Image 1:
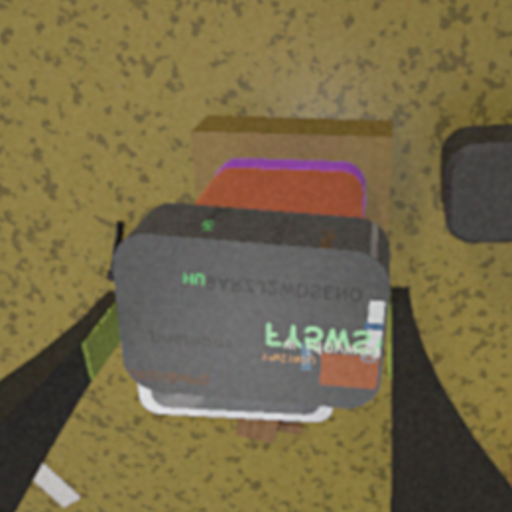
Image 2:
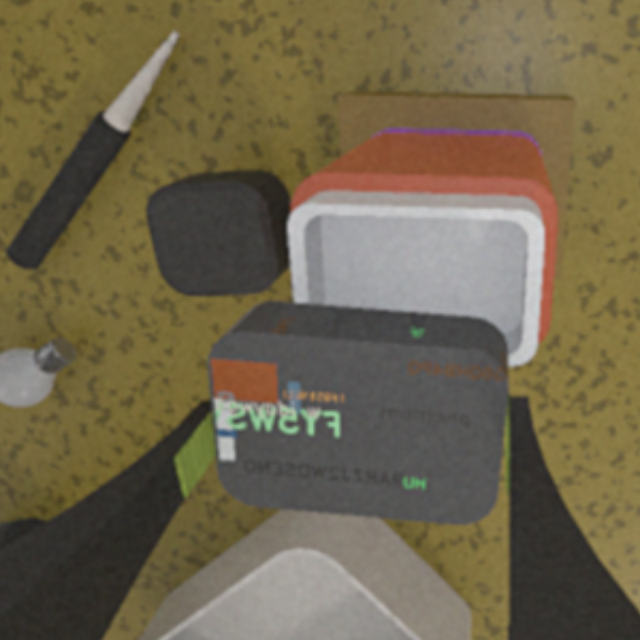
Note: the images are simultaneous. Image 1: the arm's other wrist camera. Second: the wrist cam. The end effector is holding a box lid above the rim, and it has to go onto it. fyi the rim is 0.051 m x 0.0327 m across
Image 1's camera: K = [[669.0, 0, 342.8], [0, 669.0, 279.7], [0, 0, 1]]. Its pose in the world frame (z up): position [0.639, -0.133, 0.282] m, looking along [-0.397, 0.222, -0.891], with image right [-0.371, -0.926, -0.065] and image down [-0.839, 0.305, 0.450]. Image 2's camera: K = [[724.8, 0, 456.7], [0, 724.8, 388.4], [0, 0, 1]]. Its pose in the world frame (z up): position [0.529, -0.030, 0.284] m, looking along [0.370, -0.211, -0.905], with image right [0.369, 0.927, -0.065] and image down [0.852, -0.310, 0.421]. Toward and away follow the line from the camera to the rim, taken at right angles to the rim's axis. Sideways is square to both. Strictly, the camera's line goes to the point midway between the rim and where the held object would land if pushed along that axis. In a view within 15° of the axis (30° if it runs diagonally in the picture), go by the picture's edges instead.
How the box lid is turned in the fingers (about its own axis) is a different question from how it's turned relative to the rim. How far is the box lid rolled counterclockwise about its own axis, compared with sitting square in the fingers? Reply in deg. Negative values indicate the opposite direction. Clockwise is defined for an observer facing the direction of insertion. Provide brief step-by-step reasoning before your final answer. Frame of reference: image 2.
Across its leading end, its midline runs from (244, 381) to (503, 403)
Square in the fingers, that would run from (245, 394) to (504, 390)
So it's rolled about 6° clockwise
So: -6
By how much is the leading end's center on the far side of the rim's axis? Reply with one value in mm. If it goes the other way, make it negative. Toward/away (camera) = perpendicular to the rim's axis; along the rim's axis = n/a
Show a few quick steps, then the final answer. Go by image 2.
Image 2: leading end at (373, 392), rim at (415, 288)
Image 1: leading end at (265, 286), rim at (232, 366)
Let g be the gap along the axis, d the offset away from image 2's camera, and s the offset to the right in image 2
s ≈ -0.2 mm
In image 2 it looks 24.5 mm out along the axis: 0.32 g + 0.95 d = 24.5
In image 1 it looks -20.1 mm out along the axis: 0.59 g - 0.8 d - 0.01 s = -20.1
Solving: g = 0.6 mm, d = 25.6 mm
So: 25.6
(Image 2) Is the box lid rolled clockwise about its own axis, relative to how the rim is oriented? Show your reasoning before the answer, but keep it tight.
Across its leading end, its midline runs from (244, 381) to (503, 403)
Matched to the rim, that would run from (244, 387) to (504, 398)
So it's rolled about 3° clockwise
So: Yes
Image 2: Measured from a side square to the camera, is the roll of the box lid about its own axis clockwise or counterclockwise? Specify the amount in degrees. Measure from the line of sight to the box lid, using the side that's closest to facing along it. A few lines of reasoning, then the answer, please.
Across its leading end, its midline runs from (244, 381) to (503, 403)
Square to the camera, that would run from (248, 343) to (493, 439)
So it's rolled about 19° counterclockwise
So: Counterclockwise, 19 deg
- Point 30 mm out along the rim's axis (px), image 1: (203, 445)
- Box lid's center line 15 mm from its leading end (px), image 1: (253, 317)
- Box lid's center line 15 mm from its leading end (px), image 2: (360, 424)
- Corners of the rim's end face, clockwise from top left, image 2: (286, 203), (546, 210), (535, 366), (298, 357)
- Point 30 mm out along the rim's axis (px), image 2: (394, 340)
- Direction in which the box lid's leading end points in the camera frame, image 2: [0.06, -0.42, 0.90]
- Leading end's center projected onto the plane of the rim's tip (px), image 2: (373, 391)
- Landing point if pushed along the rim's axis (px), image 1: (266, 284)
